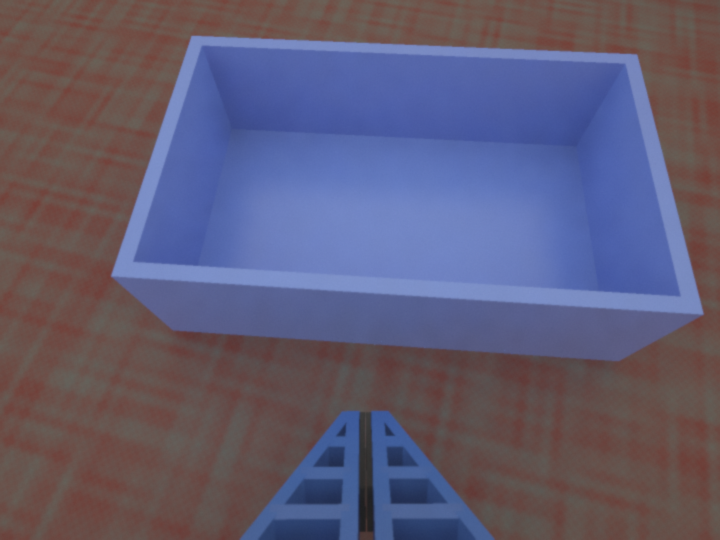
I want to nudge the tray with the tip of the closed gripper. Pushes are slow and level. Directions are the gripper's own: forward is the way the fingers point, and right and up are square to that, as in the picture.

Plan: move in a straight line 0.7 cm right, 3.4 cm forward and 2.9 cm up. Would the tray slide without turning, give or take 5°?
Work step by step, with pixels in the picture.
The push goes from [365, 432] to [386, 273].
In the picture, it goes mostly up.
The center of mass is at [399, 205]. Projected to the push's height, it's at [398, 210].
The push's line passes through the center of mass.
Pushing up, through the center of mass, slides it with almost no turn.
Answer: Yes.
